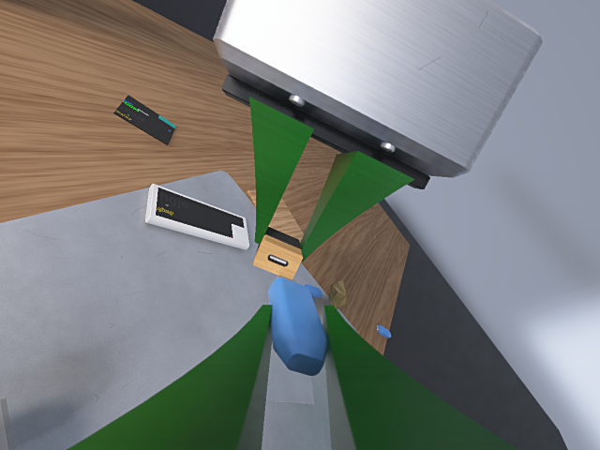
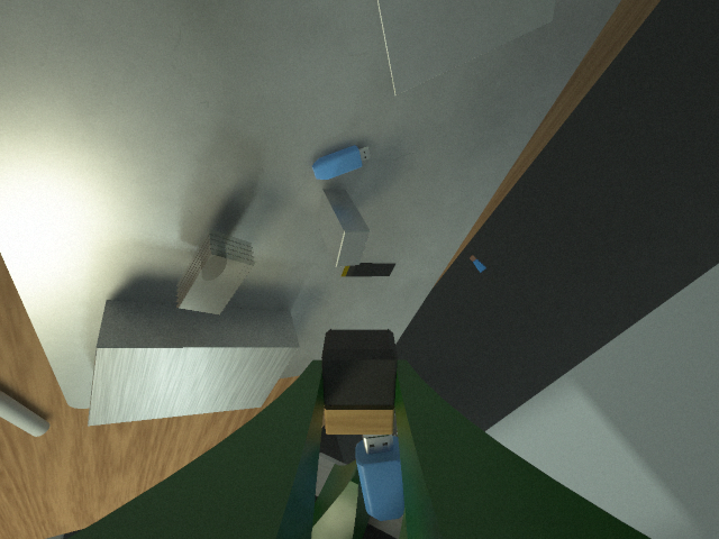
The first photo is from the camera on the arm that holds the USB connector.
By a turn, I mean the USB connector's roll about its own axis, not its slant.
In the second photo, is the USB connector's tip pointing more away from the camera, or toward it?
Toward

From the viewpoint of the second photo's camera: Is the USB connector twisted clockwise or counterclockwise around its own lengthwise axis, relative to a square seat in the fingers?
Counterclockwise

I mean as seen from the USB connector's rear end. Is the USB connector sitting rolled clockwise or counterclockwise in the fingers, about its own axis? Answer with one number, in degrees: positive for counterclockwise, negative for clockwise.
-27

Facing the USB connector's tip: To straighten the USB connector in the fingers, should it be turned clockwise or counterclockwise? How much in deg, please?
27° clockwise
